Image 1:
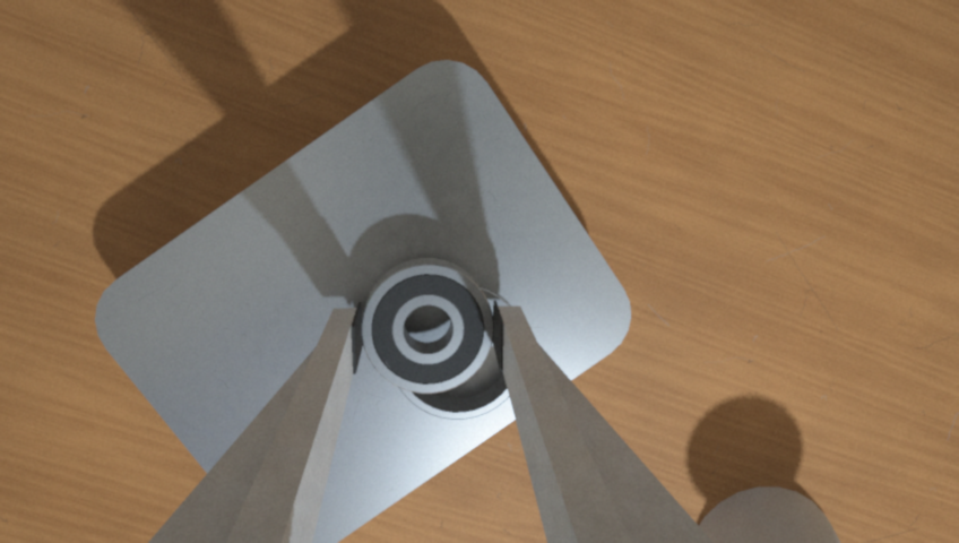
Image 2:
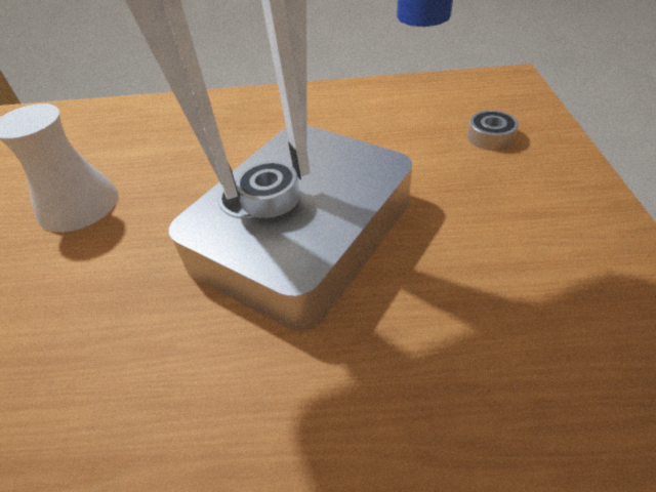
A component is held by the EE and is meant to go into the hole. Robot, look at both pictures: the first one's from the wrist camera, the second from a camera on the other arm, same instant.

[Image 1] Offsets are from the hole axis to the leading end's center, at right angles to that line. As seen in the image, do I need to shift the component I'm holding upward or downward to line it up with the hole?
downward
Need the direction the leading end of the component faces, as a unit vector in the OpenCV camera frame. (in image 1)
[-0.10, -0.14, 0.99]
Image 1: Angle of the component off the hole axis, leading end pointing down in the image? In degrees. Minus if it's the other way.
-1
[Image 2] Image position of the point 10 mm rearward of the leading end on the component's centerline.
(266, 181)
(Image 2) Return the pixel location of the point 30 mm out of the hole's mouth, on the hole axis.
(239, 143)
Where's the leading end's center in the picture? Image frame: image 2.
(270, 197)
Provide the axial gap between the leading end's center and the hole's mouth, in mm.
2 mm
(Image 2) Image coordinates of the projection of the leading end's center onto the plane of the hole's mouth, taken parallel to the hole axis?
(271, 199)
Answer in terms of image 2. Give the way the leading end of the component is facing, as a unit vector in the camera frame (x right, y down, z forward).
[0.09, 0.69, 0.72]
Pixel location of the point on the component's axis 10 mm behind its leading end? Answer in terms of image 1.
(428, 328)
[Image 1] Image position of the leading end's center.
(427, 319)
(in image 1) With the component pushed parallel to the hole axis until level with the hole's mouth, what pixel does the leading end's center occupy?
(427, 318)
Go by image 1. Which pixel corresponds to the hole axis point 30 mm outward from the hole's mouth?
(465, 388)
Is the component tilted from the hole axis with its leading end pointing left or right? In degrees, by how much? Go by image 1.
left, 1 deg
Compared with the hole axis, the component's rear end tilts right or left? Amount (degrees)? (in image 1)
right, 1 deg
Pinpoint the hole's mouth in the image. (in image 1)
(458, 352)
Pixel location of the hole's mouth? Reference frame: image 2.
(251, 194)
